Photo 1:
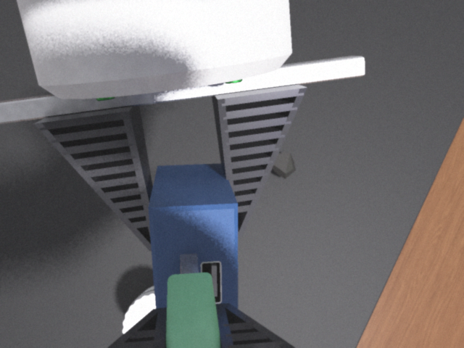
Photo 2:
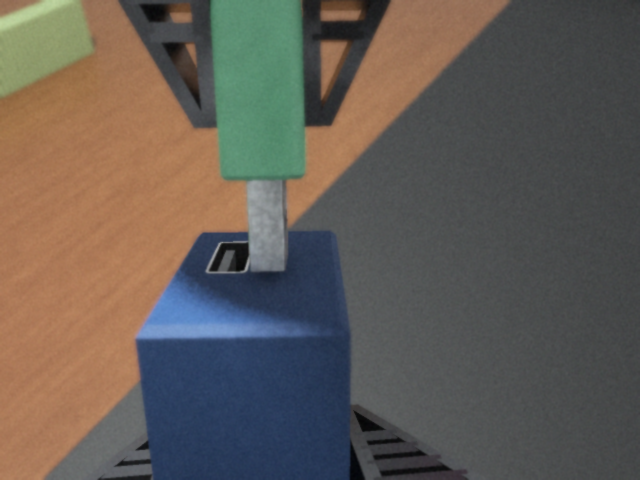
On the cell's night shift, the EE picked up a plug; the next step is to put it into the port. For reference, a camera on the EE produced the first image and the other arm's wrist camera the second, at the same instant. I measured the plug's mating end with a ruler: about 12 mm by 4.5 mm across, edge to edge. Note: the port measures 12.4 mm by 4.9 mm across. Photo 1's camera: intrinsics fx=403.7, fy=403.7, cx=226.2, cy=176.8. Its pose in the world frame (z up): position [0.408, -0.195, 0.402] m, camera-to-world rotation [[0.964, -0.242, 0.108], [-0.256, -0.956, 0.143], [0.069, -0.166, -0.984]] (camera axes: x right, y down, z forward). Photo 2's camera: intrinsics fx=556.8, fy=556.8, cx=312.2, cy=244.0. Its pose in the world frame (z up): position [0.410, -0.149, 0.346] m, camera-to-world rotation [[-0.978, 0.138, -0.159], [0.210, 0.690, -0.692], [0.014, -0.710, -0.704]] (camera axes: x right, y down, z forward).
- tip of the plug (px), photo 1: (189, 272)
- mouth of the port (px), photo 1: (211, 283)
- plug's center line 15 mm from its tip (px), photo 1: (191, 310)
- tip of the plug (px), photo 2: (270, 260)
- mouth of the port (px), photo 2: (232, 256)
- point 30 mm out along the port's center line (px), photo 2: (218, 35)
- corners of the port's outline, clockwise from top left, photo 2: (221, 242), (253, 242), (244, 272), (207, 272)
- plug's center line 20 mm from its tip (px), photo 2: (264, 111)
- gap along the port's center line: 0.7 mm
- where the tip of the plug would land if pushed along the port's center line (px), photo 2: (271, 265)
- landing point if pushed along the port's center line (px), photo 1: (189, 271)
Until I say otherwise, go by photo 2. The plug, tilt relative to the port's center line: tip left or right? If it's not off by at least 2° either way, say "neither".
neither
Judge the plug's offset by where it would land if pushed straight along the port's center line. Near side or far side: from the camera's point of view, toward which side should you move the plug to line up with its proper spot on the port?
Far side
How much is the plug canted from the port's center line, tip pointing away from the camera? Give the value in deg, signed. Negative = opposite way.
-5.8
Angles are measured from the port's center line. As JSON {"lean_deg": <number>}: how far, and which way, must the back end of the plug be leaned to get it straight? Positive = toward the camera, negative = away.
{"lean_deg": 5.8}
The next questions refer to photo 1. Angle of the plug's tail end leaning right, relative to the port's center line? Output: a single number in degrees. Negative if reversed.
0.2
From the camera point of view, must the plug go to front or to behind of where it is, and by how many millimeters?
To behind, 4.4 mm
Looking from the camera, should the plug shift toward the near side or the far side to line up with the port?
Far side
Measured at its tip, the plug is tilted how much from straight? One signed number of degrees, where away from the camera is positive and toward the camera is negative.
-5.8°
